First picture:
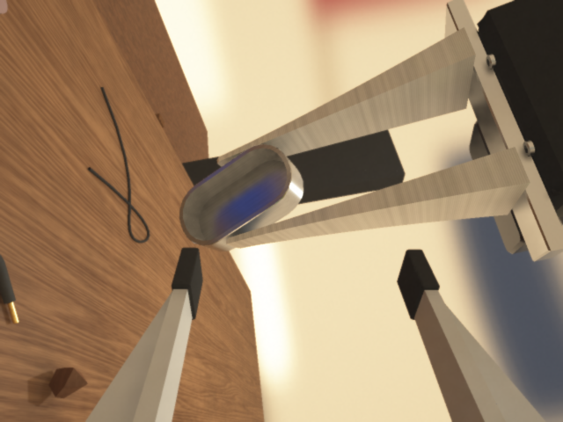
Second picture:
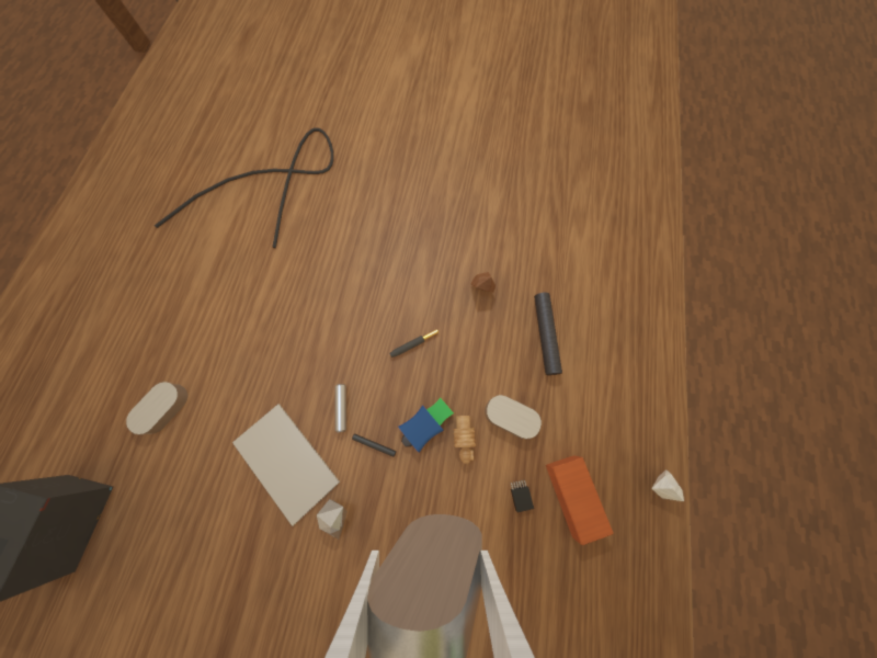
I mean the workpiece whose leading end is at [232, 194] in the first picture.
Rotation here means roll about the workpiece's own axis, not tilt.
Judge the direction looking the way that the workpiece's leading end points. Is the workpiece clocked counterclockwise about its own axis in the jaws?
No
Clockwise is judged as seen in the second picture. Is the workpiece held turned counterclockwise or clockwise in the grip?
Clockwise
